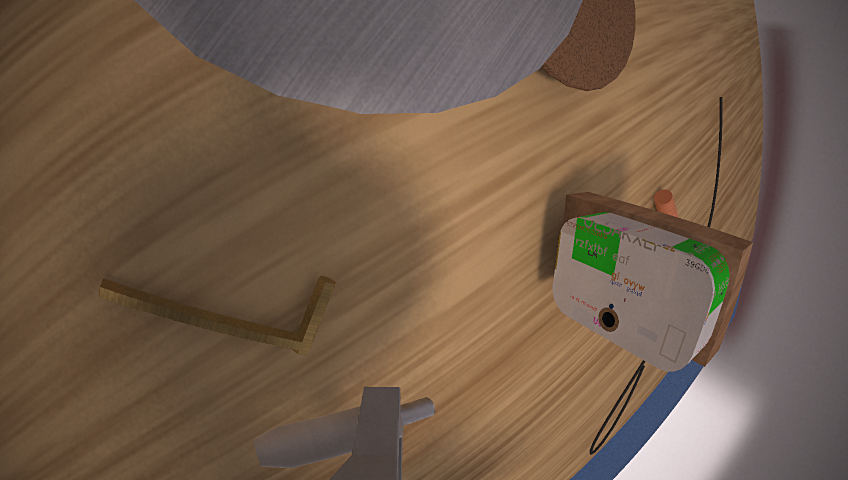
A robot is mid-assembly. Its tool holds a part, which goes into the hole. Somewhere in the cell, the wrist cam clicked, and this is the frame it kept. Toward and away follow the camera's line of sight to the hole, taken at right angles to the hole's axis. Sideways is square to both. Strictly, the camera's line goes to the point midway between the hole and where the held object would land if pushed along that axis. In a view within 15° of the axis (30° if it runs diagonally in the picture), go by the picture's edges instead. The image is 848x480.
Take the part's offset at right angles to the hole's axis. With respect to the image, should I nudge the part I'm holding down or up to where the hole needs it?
up
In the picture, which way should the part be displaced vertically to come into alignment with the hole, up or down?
Up
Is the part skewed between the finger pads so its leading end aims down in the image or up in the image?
down
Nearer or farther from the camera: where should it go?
nearer
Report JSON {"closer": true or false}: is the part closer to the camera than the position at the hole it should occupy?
{"closer": false}
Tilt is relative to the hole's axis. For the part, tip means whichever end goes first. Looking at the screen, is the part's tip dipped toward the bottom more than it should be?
Yes
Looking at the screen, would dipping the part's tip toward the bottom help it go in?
No
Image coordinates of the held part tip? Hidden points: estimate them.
[431, 405]
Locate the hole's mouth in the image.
[608, 319]
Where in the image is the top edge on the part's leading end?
[429, 399]
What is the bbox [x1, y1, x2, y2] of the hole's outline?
[602, 311, 614, 327]
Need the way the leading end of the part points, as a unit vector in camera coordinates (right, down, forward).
[0.88, -0.12, 0.45]
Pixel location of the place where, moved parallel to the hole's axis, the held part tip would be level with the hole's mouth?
[607, 323]
